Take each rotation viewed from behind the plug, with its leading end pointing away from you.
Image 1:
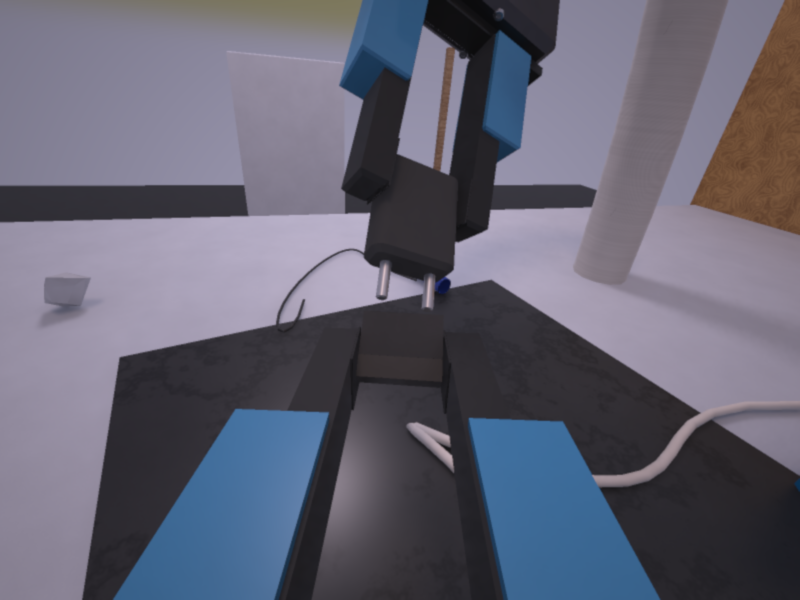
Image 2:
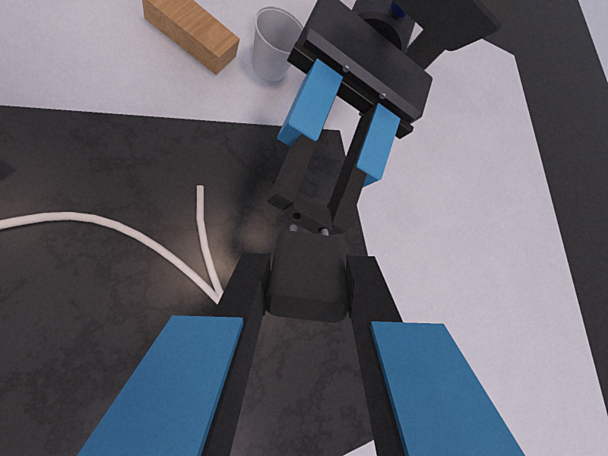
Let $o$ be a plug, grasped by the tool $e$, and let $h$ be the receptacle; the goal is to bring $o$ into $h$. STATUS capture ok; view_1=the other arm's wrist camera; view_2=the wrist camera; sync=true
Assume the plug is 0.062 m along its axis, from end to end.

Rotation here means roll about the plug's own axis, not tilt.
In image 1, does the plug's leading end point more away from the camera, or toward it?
toward

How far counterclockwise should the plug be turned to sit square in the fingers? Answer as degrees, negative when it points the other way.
7
